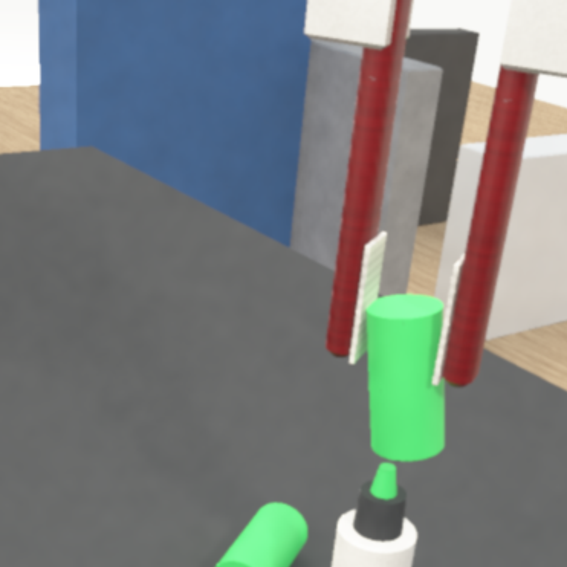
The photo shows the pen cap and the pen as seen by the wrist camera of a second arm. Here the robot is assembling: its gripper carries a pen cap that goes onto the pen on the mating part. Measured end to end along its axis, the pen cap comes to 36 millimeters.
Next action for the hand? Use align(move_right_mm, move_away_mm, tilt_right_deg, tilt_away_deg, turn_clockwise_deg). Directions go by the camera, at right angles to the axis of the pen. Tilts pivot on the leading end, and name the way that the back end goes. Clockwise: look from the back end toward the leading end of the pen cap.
align(-4.0, 0.7, 10, -2, 0)
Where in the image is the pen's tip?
(387, 467)
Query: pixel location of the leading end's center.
(407, 445)
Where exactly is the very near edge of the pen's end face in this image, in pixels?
(387, 470)
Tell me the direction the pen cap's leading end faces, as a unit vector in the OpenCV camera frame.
[0.08, 0.90, 0.43]
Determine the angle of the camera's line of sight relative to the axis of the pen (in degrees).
61°
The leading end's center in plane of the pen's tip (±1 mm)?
No
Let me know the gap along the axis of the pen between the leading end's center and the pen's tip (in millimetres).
7 mm
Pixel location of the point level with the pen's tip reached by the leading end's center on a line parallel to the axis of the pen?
(403, 471)
